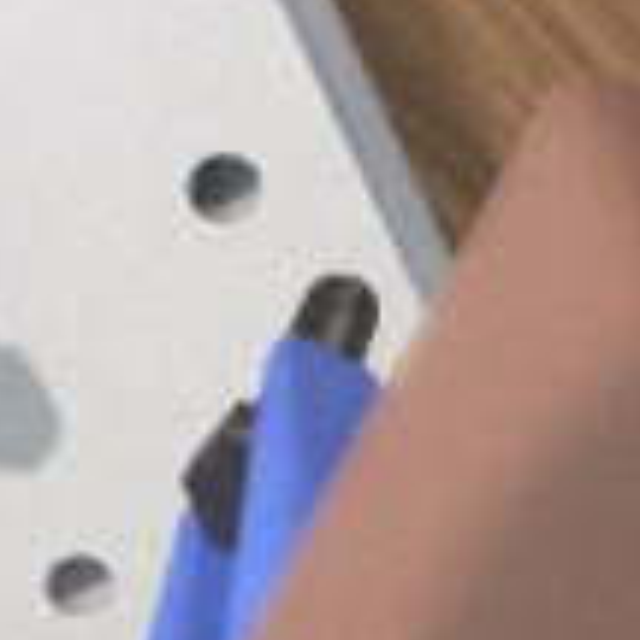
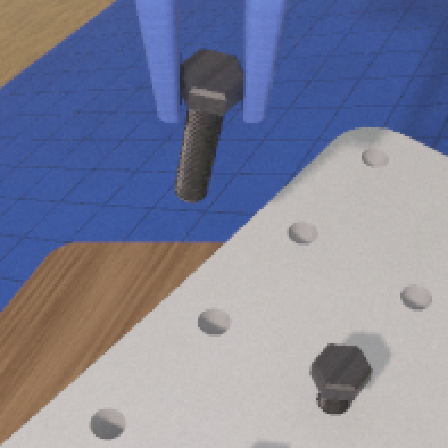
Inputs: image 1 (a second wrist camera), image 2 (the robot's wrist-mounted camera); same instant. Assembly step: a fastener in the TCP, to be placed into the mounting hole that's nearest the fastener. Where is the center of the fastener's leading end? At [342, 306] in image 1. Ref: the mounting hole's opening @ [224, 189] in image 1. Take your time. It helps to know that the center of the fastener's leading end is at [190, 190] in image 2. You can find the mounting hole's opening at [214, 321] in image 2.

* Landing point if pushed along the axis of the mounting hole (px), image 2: [193, 290]
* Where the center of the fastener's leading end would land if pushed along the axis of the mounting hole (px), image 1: [328, 186]
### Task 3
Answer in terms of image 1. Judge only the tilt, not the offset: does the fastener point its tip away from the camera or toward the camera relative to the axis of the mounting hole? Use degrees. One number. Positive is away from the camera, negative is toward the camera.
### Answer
-2
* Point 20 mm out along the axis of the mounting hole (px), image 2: [214, 258]
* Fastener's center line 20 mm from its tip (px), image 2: [204, 119]
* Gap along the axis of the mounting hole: 29.3 mm
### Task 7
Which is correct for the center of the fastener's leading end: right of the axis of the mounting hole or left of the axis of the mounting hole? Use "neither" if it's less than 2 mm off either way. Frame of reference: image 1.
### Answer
Right
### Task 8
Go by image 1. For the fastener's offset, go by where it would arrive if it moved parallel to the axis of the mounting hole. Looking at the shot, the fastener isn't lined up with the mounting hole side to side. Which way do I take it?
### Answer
Left
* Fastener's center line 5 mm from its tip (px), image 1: [331, 333]
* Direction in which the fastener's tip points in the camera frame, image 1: [0.25, -0.39, 0.89]
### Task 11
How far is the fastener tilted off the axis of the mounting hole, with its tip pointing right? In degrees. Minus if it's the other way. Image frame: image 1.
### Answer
12
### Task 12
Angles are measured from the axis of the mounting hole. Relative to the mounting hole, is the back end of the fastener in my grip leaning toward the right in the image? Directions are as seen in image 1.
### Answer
No
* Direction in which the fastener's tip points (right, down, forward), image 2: [-0.13, 0.66, 0.74]
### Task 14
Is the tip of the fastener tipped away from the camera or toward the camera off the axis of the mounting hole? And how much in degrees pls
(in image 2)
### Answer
10° away
